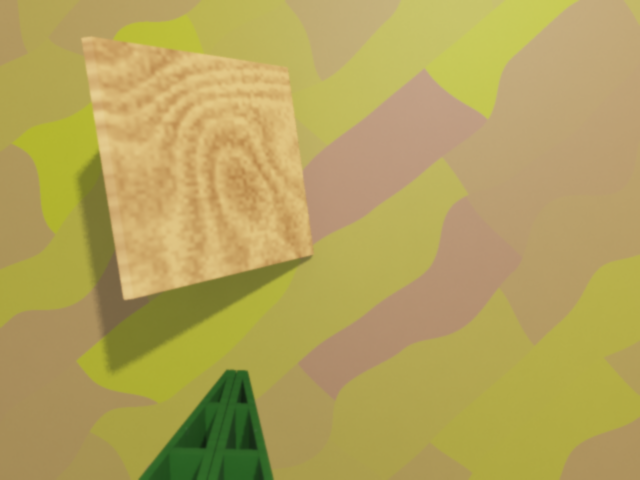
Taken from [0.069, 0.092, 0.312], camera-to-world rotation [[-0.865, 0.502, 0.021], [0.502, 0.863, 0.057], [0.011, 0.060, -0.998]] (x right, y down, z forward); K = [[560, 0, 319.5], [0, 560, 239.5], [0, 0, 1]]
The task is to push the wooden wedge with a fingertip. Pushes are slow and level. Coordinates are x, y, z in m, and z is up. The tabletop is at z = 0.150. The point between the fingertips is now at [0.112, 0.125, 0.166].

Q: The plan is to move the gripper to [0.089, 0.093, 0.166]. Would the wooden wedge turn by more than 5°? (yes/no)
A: yes

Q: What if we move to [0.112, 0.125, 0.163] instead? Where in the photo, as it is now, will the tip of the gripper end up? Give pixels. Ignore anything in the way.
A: [238, 392]

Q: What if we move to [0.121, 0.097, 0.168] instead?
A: [149, 324]

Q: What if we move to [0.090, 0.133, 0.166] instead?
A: [325, 381]
